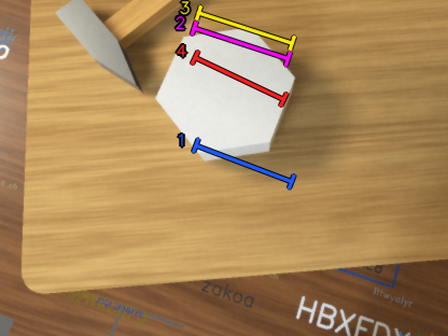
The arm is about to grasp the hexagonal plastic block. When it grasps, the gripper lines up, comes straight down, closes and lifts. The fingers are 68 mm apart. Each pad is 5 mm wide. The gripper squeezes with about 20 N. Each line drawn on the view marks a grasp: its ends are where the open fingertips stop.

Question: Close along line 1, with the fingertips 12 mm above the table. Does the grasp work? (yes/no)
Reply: no
